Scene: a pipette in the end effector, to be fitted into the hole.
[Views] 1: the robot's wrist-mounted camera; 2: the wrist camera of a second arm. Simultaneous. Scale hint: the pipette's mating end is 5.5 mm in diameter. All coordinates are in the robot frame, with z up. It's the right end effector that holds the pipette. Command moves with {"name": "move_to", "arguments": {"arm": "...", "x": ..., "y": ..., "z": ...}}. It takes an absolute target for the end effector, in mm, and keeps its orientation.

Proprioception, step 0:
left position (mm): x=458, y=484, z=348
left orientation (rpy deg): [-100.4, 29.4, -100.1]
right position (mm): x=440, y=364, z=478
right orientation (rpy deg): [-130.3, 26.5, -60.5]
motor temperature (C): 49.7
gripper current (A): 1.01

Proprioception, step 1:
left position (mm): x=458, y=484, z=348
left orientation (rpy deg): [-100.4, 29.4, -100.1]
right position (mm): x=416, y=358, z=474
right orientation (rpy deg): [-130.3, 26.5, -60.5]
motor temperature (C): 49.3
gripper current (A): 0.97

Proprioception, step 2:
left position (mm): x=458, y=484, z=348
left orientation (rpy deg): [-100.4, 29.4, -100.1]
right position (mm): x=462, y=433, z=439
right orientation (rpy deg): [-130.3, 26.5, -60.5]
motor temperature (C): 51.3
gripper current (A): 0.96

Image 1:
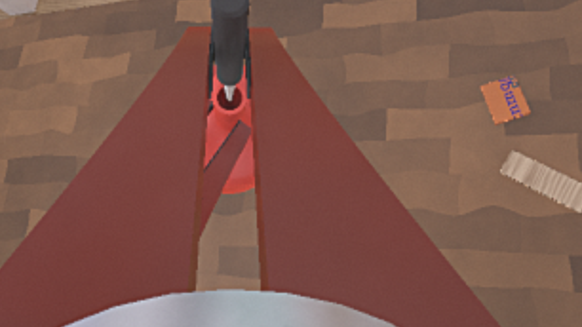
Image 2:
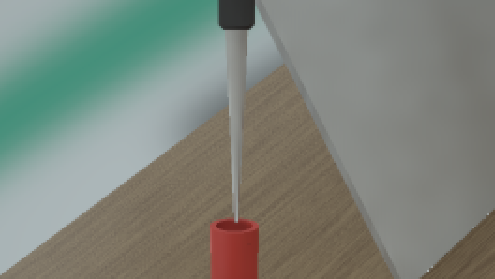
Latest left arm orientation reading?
[-100.4, 29.4, -100.1]

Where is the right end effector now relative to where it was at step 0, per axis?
x=22, y=69, z=-39

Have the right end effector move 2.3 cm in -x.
{"name": "move_to", "arguments": {"arm": "right", "x": 439, "y": 433, "z": 439}}
